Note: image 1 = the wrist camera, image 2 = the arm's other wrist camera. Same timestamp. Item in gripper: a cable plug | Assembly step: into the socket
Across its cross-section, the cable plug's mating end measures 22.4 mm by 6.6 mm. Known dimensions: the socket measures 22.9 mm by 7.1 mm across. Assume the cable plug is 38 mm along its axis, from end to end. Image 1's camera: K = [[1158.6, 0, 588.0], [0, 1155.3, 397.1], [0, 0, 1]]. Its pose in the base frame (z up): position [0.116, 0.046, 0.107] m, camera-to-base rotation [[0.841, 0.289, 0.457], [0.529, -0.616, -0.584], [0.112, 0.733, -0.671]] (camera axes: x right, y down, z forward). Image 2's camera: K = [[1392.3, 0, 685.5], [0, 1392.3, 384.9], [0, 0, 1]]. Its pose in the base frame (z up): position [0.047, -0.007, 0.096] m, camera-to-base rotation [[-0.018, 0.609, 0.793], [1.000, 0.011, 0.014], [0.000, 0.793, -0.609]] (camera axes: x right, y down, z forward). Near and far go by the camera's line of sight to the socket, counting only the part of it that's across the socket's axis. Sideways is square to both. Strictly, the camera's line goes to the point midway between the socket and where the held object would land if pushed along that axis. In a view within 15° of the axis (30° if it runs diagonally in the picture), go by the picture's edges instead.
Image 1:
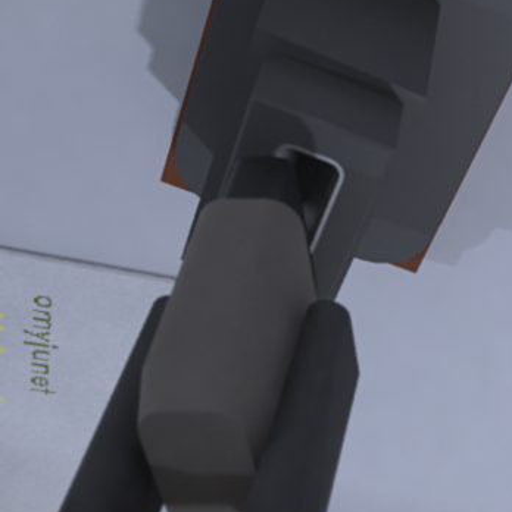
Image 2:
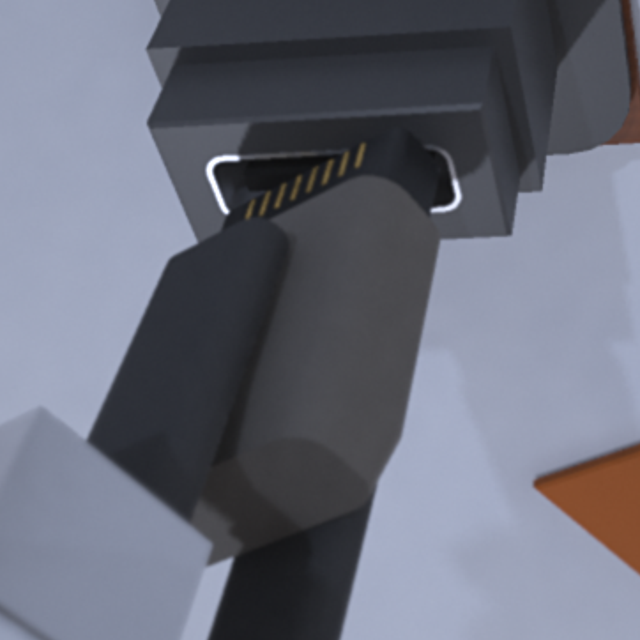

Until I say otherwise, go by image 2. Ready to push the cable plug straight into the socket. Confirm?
No. Turn the cable plug 25° clockwise, as seen from its rear end. Then guide it straight in.
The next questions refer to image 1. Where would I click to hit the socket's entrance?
(283, 231)
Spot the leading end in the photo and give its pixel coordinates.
(280, 238)
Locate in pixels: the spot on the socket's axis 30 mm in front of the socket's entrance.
(231, 415)
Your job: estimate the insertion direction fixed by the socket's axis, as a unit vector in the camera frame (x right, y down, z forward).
[-0.02, -0.70, 0.71]
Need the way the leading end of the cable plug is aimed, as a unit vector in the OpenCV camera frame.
[-0.02, -0.70, 0.71]
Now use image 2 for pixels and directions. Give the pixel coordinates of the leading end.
(331, 192)
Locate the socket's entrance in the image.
(334, 184)
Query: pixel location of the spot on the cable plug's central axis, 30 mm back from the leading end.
(263, 426)
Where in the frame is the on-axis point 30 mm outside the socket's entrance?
(268, 414)
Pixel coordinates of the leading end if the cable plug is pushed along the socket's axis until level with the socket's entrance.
(334, 183)
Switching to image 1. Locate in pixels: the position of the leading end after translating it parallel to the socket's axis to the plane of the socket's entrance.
(282, 231)
